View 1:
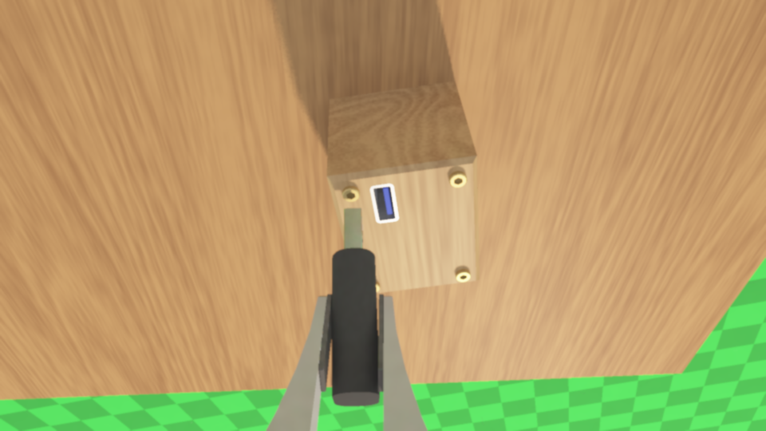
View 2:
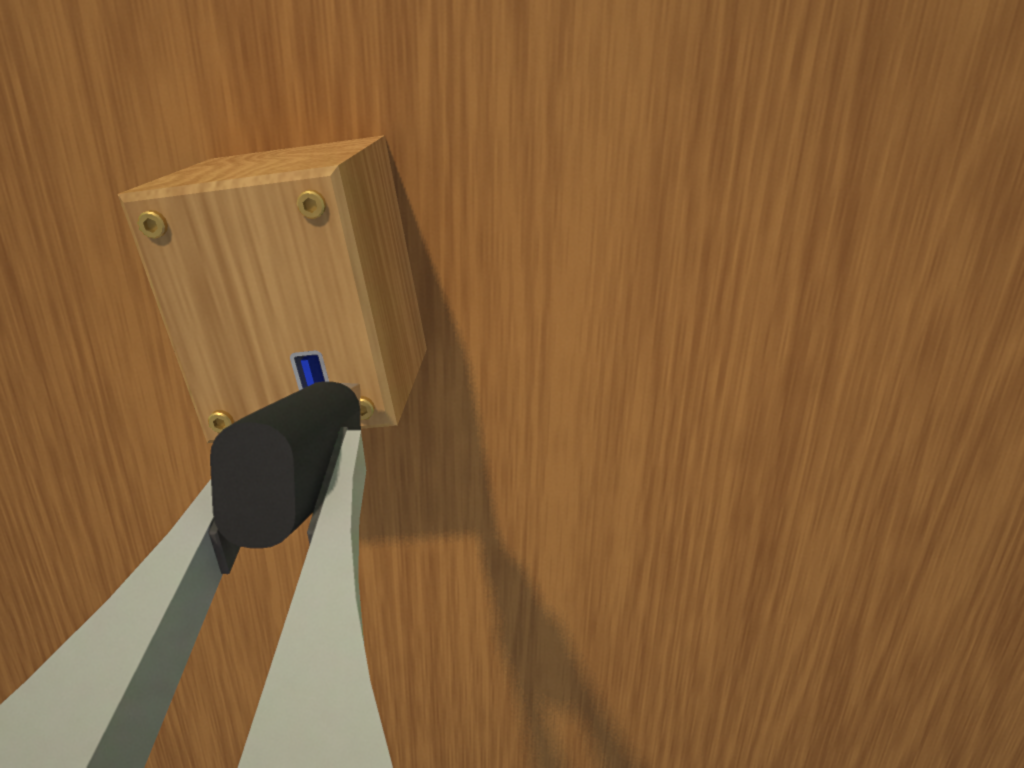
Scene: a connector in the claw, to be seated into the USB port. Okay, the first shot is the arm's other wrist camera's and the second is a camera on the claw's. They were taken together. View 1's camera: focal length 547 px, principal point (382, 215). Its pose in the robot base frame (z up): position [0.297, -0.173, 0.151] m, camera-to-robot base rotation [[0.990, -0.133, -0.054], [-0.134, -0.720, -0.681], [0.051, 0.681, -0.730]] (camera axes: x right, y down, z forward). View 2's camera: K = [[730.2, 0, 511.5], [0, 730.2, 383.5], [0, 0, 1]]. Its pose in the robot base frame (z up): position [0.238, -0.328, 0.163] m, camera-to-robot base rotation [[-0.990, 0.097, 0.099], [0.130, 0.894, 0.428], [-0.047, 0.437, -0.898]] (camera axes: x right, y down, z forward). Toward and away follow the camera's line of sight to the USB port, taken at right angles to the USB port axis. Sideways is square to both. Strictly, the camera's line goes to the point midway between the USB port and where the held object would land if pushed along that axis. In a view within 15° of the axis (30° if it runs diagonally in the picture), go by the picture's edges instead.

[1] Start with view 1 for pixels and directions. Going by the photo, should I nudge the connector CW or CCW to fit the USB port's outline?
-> Nudge it 7° CCW.
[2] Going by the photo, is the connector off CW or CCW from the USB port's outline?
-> It's off 7° CW.
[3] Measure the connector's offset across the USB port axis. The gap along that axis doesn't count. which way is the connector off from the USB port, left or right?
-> left
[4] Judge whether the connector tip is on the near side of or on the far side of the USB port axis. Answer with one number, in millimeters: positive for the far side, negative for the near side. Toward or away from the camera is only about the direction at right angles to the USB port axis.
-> -2
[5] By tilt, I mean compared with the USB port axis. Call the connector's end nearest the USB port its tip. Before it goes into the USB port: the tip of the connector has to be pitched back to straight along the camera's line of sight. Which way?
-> Away from the lens
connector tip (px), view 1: (353, 219)
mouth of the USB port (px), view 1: (384, 203)
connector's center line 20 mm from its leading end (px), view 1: (354, 291)
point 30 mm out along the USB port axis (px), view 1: (391, 289)
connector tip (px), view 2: (348, 415)
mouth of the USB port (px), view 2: (313, 384)
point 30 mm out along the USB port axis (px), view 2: (257, 469)
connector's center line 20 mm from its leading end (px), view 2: (315, 439)
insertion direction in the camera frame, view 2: [0.05, -0.44, 0.90]
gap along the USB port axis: 8 mm
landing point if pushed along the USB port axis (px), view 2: (359, 395)
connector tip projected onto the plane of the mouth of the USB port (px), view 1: (353, 198)
